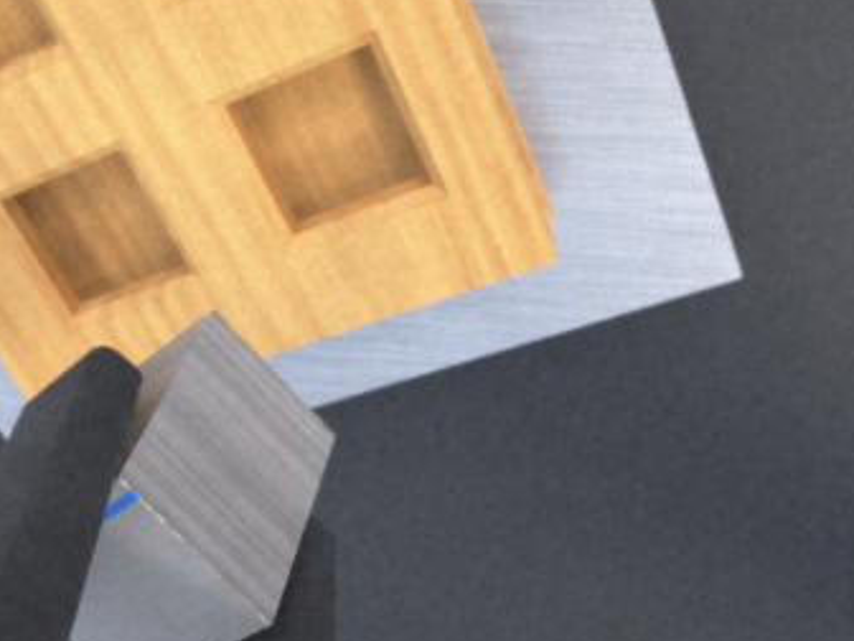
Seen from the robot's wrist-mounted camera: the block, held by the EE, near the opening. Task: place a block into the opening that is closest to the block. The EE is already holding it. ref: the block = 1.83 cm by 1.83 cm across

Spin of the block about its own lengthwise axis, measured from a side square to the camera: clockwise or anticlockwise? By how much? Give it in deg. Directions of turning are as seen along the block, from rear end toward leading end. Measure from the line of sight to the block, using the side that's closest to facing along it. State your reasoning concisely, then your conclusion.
Across its leading end, its midline runs from (154, 352) to (273, 472)
Square to the camera, that would run from (136, 374) to (292, 452)
So it's rolled about 24° clockwise
Final answer: clockwise, 24°
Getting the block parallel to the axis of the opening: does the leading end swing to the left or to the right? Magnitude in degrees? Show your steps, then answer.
Leading end at (214, 413)
20 mm back along its center line: (152, 539)
If it were straight, that would be at (172, 545)
The difference has a component of 20.6 px to the left
At about 11.05 px/mm, that's 20.6 / 11.05 = 1.9 mm
Its rear end leans asin(1.9 / 20) = 5° that way, so its leading end points to the right
Final answer: left, 5°
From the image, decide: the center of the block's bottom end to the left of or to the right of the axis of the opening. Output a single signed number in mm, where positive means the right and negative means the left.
-3.9
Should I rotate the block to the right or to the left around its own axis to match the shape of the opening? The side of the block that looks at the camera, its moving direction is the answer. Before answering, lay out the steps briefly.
Across its leading end, its midline runs from (154, 352) to (273, 472)
Matched to the opening, that would run from (174, 342) to (252, 480)
So it's rolled about 17° to the left
Final answer: right
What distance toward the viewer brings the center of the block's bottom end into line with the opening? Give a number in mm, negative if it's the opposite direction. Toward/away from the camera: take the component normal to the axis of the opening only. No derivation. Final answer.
+4.8
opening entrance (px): (327, 150)
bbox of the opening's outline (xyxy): [221, 47, 432, 242]
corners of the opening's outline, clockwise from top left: (221, 110), (368, 47), (432, 190), (290, 242)
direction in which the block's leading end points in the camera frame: [0.26, -0.51, 0.82]
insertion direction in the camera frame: [0.17, -0.54, 0.83]
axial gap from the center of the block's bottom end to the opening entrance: 59.8 mm
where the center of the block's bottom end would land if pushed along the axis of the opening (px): (293, 171)
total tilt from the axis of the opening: 5°
